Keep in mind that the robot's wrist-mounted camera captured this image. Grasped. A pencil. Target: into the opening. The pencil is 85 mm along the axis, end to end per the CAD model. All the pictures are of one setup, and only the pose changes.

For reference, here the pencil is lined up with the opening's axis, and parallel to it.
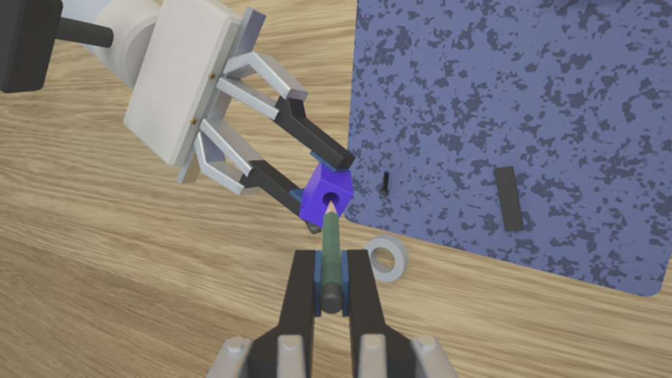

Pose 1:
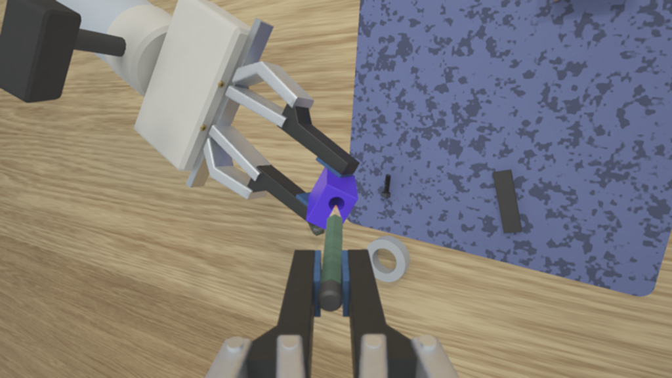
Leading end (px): (335, 206)
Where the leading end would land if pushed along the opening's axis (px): (335, 197)

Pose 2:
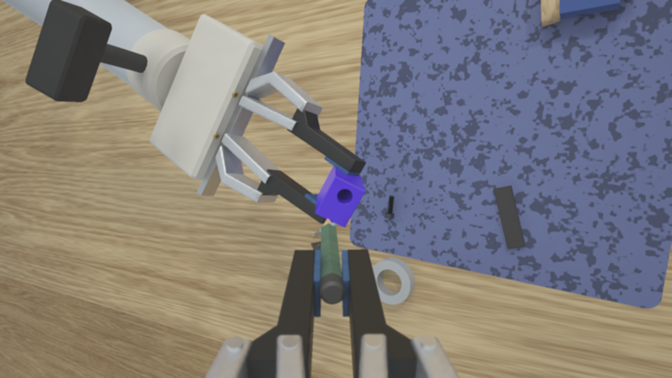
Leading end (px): (327, 219)
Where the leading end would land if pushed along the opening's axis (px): (328, 206)

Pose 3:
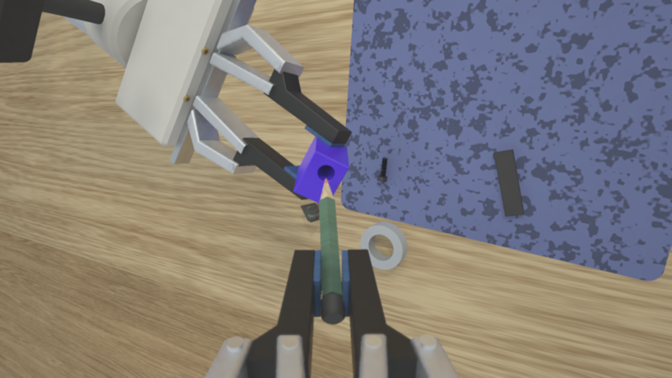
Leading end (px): (326, 179)
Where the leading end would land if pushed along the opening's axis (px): (326, 176)
